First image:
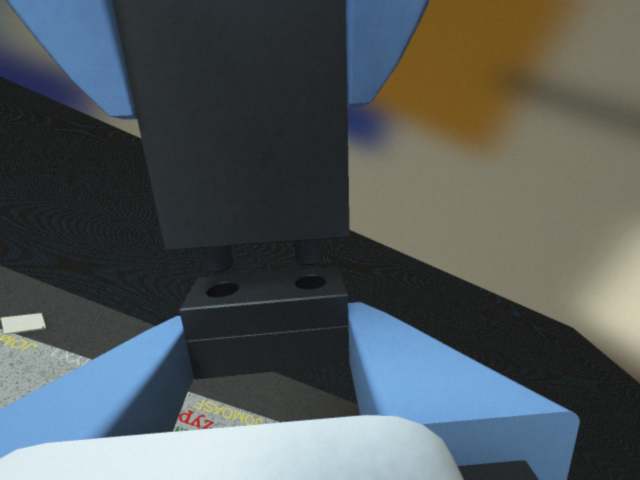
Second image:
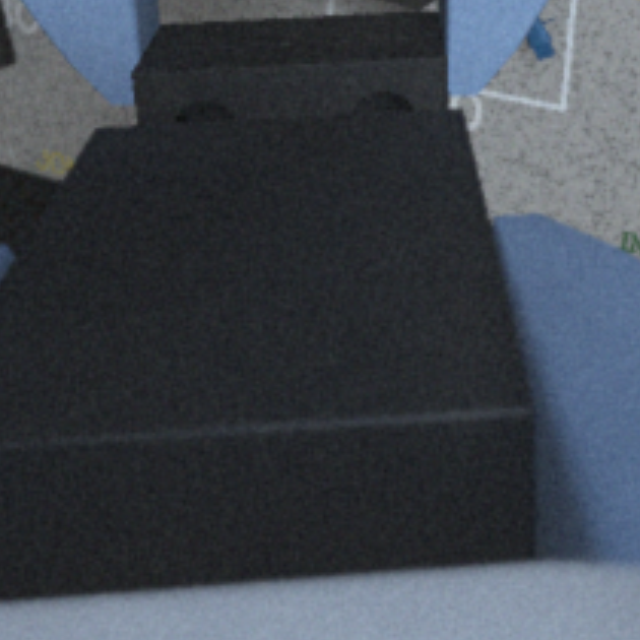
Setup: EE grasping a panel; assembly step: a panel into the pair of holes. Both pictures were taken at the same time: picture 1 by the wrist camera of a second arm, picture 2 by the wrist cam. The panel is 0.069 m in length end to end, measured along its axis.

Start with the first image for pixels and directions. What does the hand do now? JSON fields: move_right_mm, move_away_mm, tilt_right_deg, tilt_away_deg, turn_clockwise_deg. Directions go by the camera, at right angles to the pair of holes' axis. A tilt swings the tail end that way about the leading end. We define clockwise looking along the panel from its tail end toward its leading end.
{"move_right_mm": -0.1, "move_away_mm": 0.4, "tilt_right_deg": 0, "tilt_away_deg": 0, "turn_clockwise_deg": 0}
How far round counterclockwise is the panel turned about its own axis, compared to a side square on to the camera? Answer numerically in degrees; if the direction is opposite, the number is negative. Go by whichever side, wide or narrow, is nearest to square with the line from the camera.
-6
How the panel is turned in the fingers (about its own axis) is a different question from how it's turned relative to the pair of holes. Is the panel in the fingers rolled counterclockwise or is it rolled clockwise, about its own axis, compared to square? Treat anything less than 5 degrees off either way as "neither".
neither
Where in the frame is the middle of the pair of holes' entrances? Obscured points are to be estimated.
(266, 285)
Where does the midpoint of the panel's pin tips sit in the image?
(264, 263)
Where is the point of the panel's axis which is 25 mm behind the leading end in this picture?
(255, 178)
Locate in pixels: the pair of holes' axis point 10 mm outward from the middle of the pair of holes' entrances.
(263, 254)
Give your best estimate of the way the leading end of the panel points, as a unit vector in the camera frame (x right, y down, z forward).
[0.05, 0.94, 0.34]
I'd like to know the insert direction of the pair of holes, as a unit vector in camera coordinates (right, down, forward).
[0.05, 0.94, 0.34]
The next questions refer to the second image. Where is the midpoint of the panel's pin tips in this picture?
(290, 146)
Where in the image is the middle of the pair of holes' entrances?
(295, 128)
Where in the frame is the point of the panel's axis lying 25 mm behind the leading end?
(275, 236)
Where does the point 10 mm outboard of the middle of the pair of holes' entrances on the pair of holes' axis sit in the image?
(290, 157)
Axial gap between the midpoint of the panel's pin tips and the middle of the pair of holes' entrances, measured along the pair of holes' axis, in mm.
7 mm
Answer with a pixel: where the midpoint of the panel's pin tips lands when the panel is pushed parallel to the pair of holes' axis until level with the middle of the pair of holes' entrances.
(293, 126)
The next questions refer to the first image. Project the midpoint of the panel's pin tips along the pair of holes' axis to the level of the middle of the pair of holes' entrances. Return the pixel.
(267, 285)
